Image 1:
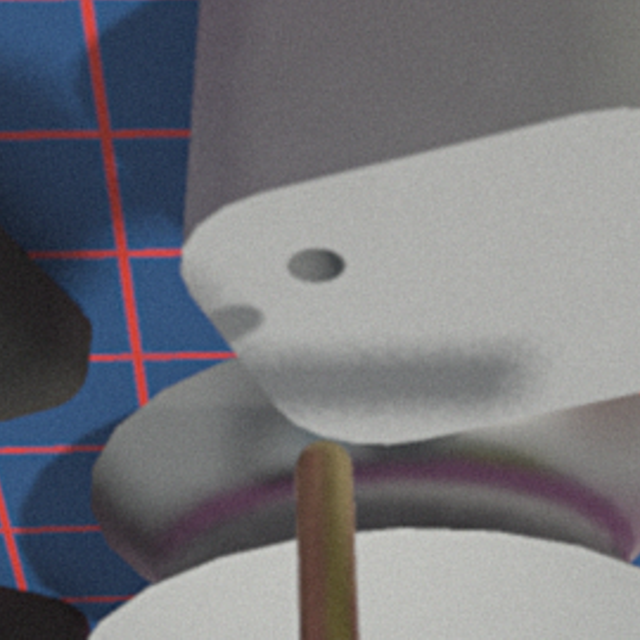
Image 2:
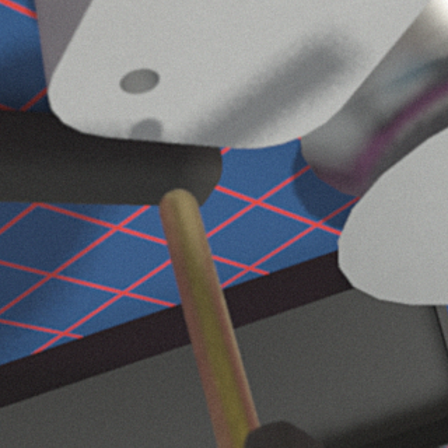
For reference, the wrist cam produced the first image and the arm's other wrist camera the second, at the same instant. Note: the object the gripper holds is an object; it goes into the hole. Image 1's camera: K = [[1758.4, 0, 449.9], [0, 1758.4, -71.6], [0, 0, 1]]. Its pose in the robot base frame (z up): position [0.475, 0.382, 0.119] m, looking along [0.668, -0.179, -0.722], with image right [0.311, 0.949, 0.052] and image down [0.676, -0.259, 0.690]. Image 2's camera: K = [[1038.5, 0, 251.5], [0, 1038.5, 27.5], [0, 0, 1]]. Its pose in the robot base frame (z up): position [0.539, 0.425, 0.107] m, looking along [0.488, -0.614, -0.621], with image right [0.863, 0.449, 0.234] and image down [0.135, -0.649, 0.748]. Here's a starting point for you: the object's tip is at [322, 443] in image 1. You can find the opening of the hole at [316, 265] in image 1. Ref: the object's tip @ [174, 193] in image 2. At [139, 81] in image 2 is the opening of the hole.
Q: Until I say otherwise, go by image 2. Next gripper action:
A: Tilt the object's back end 2 degrees left, pivoting on its tip. Move the object 1 mm left and 1 mm to the near side. Then slide it straight in.
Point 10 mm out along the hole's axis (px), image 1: [315, 368]
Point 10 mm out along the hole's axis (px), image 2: [154, 149]
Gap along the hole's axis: 16 mm
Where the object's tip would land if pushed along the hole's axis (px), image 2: [149, 82]
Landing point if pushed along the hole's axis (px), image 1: [322, 273]
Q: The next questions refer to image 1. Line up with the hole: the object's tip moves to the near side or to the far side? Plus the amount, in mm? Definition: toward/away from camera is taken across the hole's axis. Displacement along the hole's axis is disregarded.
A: 1 mm to the near side
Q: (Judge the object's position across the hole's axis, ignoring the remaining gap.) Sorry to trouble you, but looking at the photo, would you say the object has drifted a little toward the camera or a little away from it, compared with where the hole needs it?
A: away
